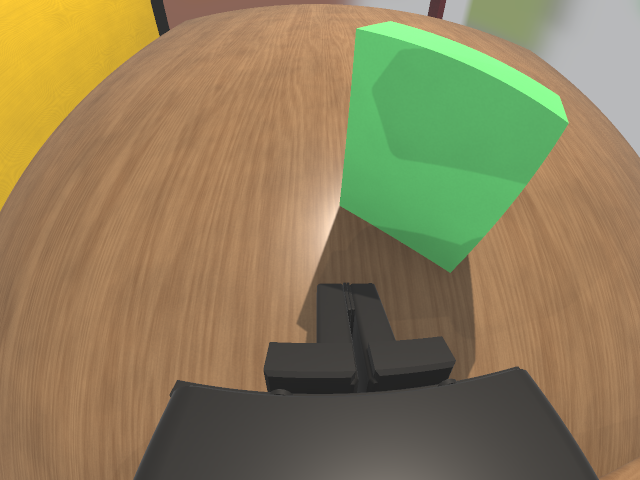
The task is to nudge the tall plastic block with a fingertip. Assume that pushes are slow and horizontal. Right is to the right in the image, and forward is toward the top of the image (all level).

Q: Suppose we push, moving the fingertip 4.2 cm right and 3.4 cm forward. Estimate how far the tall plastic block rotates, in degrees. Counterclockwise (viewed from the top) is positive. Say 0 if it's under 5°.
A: 26
